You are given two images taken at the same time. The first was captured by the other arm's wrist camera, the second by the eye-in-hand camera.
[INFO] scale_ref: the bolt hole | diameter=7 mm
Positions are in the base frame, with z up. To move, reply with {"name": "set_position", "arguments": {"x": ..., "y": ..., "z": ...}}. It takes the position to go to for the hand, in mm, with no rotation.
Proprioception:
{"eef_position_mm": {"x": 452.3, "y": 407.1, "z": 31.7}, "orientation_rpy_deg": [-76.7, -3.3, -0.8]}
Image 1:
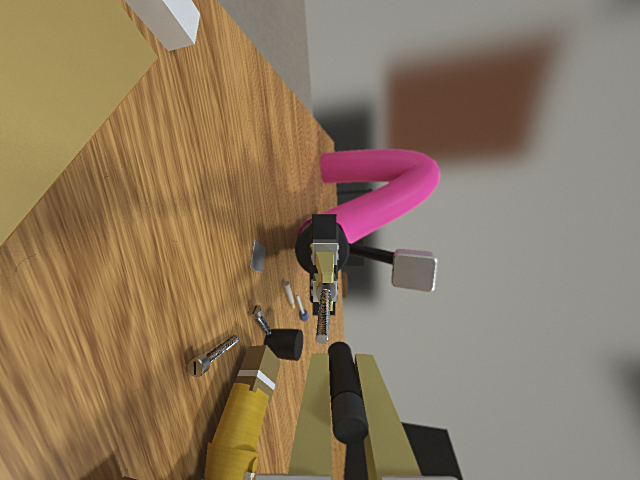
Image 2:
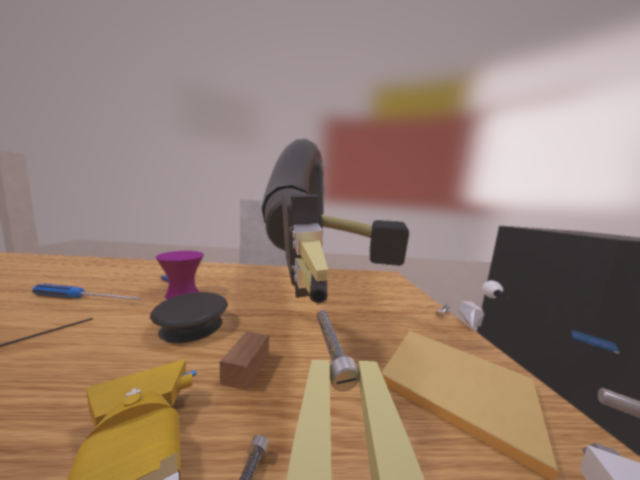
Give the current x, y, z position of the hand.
{"x": 452.3, "y": 407.1, "z": 31.7}
